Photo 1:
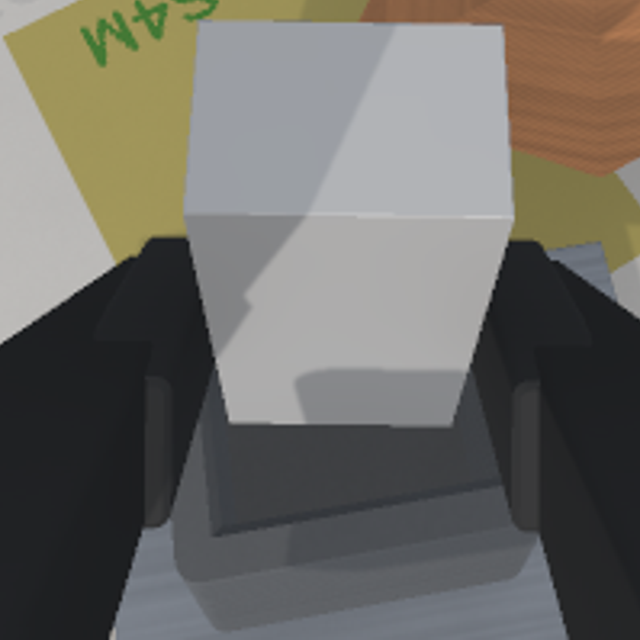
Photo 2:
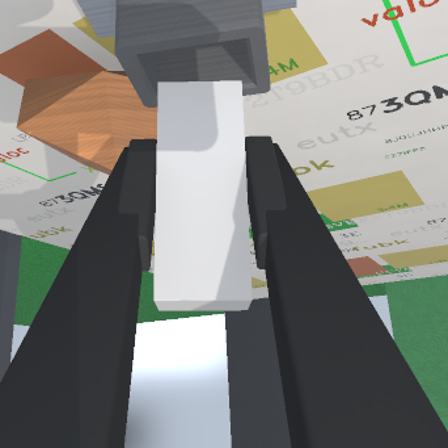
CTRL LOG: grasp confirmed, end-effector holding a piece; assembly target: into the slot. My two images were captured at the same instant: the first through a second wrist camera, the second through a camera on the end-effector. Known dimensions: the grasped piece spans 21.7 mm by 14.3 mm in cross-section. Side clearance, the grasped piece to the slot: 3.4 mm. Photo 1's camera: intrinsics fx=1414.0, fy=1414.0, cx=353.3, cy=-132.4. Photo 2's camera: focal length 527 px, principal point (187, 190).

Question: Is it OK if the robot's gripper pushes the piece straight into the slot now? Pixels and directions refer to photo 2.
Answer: No. Twist the piece 10° counterclockwise, as seen from its back end. Then push it straight in.
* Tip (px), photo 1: (341, 350)
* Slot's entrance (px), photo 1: (346, 391)
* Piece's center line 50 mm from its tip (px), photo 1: (348, 151)
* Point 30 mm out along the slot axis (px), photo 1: (343, 295)
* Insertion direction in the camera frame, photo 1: [0.00, 0.58, 0.82]
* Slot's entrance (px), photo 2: (197, 72)
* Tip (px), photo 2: (200, 96)
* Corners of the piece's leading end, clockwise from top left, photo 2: (158, 82), (241, 80), (238, 108), (162, 110)
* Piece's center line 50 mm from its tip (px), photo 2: (202, 278)
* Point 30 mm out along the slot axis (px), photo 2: (201, 174)
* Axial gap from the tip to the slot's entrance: 6.1 mm
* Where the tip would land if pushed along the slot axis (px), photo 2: (199, 76)
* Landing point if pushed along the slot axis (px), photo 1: (342, 368)
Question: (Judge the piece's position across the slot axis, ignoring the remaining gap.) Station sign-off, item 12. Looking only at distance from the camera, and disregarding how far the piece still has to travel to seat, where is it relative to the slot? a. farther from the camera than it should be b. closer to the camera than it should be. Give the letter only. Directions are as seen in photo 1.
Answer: a
